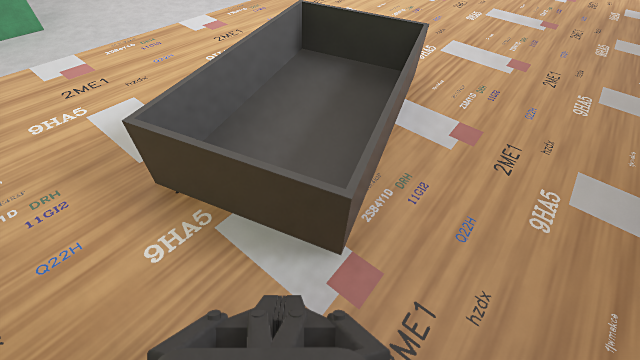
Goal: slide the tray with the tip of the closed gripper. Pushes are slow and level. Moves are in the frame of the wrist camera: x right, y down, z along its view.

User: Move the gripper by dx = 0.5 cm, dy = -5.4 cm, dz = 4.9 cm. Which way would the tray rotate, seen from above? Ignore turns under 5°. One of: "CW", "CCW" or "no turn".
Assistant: no turn

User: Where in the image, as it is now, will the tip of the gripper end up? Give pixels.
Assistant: (301, 187)

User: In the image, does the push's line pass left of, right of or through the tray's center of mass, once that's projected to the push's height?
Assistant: Through it
